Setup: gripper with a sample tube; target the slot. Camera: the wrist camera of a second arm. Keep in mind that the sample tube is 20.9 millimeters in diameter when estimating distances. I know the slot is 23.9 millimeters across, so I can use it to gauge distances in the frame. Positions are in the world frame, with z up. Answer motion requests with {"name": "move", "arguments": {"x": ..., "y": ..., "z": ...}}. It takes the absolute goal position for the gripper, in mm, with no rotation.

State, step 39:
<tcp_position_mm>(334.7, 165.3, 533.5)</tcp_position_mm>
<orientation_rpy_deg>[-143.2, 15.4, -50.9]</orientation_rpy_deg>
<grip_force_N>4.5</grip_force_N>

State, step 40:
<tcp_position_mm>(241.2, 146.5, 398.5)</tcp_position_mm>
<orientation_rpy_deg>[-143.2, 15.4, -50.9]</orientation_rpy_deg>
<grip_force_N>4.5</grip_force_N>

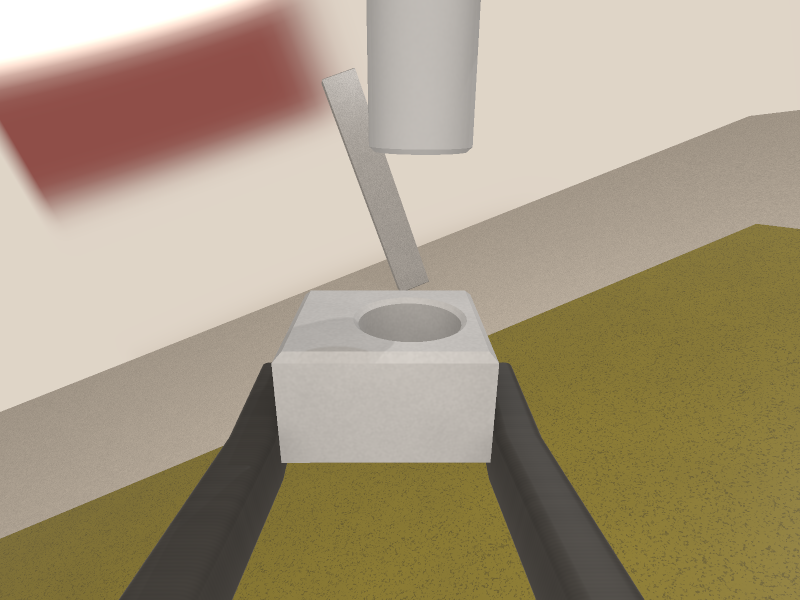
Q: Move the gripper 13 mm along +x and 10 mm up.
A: {"name": "move", "arguments": {"x": 254.2, "y": 146.5, "z": 408.5}}
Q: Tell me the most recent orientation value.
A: [-143.2, 15.4, -50.9]
